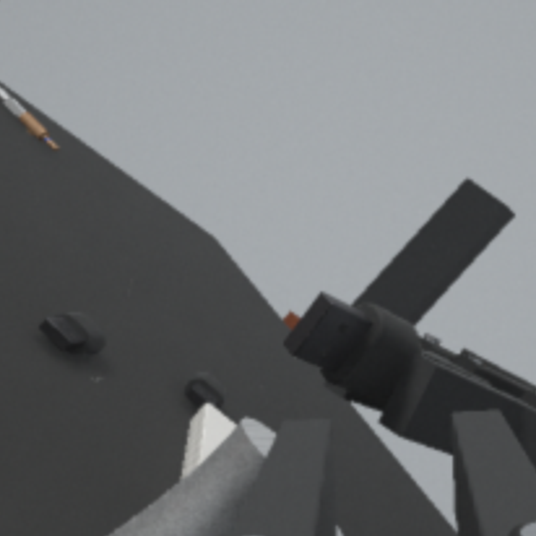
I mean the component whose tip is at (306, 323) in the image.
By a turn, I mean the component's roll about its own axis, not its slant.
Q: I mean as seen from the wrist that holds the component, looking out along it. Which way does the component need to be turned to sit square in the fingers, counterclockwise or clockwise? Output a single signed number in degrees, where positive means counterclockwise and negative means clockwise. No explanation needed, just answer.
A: -13
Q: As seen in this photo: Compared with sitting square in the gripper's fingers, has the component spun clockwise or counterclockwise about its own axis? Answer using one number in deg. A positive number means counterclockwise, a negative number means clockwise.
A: -13
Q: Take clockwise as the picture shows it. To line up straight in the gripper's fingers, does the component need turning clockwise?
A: No
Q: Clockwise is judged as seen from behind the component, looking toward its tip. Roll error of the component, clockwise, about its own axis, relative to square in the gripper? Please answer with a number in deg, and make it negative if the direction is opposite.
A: -13
